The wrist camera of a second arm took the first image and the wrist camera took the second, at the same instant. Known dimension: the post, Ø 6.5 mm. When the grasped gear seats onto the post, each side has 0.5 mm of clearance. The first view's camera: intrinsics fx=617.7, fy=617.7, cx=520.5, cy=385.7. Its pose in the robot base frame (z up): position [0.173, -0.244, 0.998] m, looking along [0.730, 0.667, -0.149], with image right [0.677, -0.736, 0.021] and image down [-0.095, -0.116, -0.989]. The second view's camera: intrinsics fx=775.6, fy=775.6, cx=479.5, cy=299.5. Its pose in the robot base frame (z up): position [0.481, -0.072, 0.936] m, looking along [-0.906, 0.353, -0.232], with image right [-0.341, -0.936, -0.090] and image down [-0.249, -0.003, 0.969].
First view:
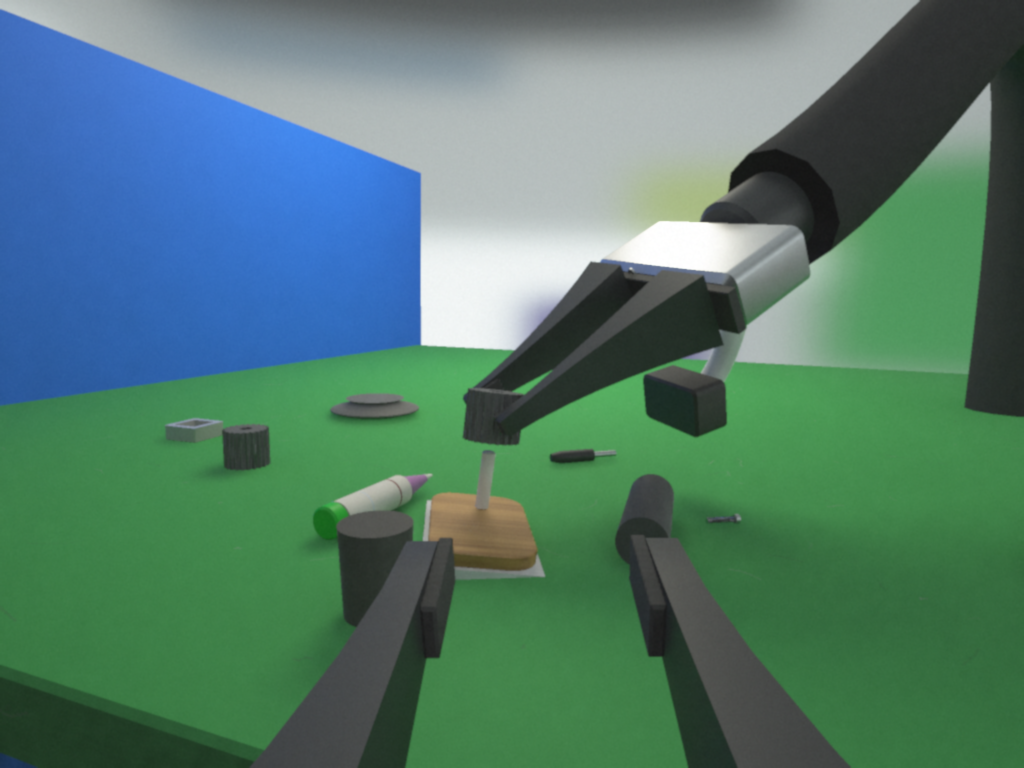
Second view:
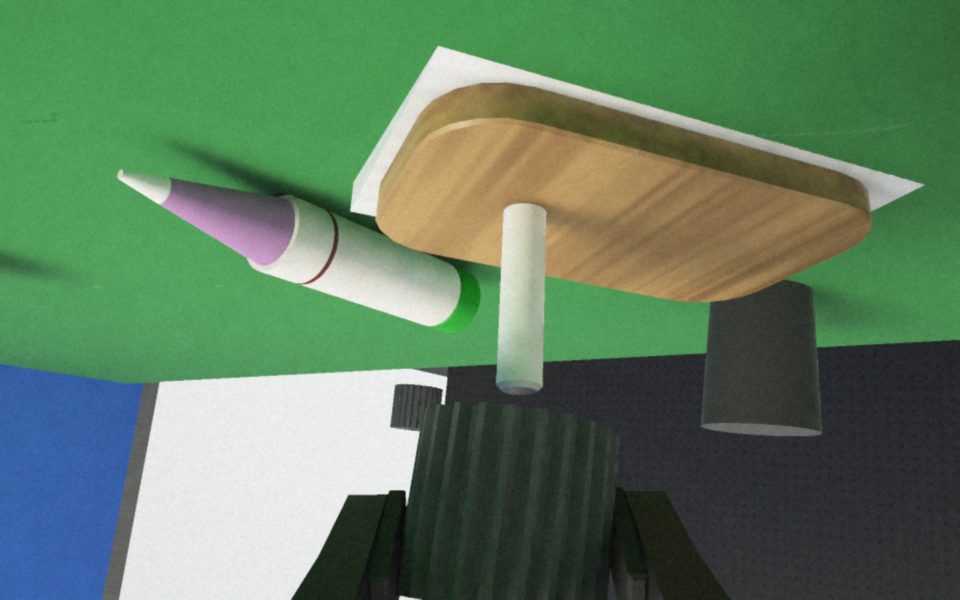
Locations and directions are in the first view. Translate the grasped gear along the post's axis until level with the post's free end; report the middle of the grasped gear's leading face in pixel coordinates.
(489, 451)
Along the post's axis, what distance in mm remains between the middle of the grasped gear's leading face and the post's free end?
5 mm
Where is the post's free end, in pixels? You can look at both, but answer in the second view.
(519, 390)
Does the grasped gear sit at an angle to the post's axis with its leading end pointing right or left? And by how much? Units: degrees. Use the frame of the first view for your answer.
1° right
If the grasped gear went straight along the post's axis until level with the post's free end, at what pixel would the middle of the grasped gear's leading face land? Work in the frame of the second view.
(521, 390)
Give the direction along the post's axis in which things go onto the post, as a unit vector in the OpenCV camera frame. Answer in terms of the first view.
[-0.14, 0.98, 0.13]
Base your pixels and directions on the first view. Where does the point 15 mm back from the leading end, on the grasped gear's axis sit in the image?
(494, 409)
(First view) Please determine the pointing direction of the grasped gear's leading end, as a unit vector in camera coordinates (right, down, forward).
[-0.11, 0.99, 0.05]
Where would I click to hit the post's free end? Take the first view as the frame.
(489, 451)
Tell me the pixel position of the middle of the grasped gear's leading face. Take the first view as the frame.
(491, 440)
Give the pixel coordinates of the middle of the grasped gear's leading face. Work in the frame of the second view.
(520, 428)
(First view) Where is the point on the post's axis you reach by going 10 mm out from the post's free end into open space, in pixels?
(491, 431)
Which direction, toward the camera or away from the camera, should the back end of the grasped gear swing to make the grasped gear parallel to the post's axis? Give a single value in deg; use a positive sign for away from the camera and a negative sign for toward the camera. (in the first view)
-5
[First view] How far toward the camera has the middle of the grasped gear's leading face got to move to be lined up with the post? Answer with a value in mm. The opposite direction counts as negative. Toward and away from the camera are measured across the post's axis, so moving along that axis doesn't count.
0
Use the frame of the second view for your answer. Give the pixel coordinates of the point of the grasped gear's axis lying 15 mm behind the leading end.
(506, 539)
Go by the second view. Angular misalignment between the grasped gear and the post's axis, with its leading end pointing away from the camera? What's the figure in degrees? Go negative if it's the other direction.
1
